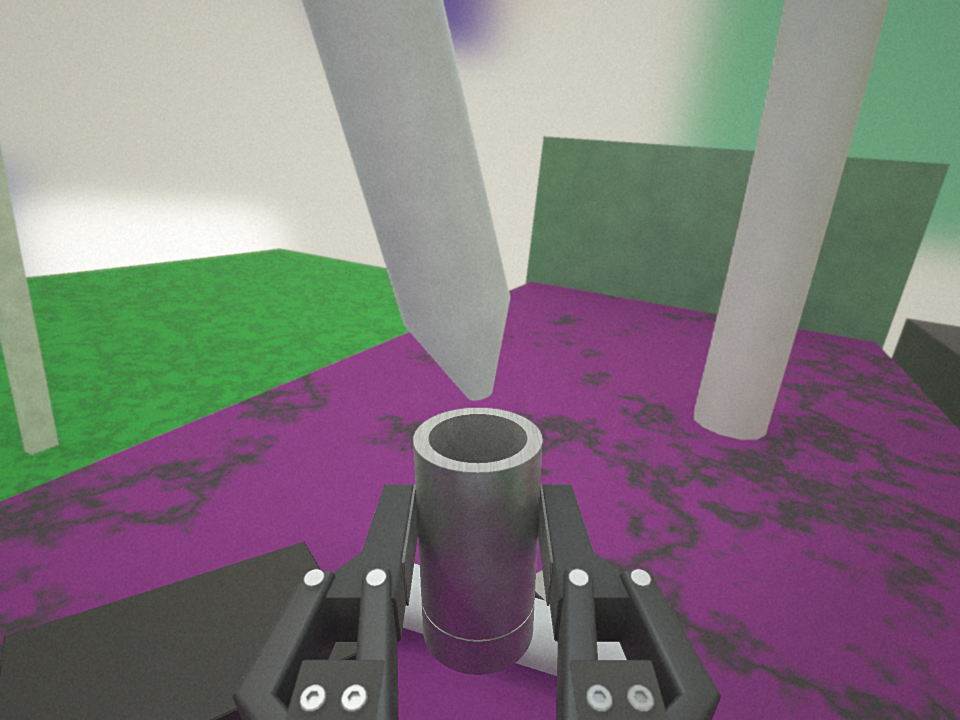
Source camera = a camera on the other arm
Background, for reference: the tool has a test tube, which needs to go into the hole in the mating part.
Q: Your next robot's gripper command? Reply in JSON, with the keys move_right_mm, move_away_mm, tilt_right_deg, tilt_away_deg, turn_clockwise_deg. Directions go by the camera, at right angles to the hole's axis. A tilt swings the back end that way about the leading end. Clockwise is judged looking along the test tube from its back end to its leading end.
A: {"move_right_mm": -0.6, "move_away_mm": 3.6, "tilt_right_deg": 14, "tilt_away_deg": 2, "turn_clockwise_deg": 0}
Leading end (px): (479, 393)
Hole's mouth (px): (477, 436)
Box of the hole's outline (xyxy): [428, 414, 527, 462]
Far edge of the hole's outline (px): (477, 413)
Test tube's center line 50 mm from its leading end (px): (431, 213)
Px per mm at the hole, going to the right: 3.4
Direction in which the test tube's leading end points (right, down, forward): [0.23, 0.89, 0.39]
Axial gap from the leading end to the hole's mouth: 15.4 mm
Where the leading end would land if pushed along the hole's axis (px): (479, 442)
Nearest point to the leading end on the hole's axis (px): (477, 388)
